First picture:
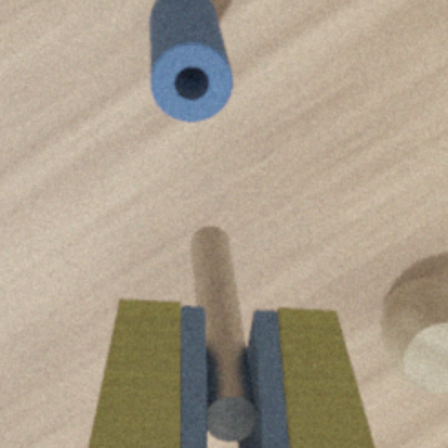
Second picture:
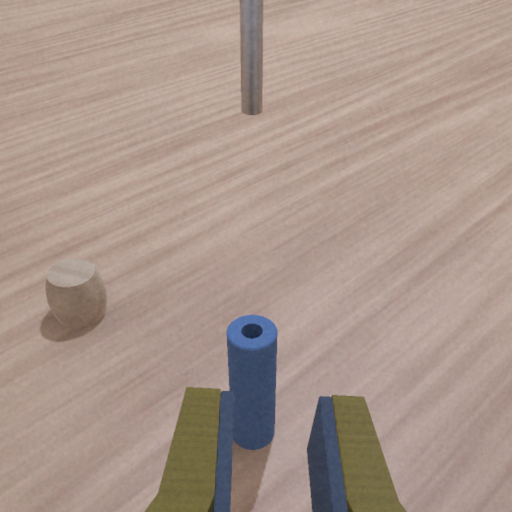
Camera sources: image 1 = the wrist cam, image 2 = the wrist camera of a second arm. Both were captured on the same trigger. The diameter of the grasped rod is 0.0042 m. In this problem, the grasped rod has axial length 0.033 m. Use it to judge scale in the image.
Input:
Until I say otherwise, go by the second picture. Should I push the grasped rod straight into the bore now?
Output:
Yes. It's lined up and straight, so guide it straight in.
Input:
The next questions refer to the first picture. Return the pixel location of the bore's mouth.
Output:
x=191, y=83
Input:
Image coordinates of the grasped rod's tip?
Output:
x=210, y=243
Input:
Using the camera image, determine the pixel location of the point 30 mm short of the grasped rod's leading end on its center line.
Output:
x=228, y=398
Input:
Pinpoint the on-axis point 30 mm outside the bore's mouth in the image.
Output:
x=200, y=146
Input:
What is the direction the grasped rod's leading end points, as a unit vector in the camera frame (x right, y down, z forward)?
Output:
[-0.09, -0.33, 0.94]
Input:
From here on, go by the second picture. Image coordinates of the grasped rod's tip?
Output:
x=251, y=110
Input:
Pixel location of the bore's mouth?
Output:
x=252, y=330
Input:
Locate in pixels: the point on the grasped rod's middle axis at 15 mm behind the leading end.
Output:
x=251, y=32
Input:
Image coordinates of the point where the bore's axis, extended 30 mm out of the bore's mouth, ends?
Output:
x=251, y=239
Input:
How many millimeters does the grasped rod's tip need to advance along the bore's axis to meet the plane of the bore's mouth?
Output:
61.6 mm
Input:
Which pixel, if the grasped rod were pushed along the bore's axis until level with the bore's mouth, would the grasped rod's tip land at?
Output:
x=253, y=331
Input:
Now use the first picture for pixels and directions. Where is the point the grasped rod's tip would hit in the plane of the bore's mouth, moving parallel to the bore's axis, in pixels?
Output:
x=189, y=81
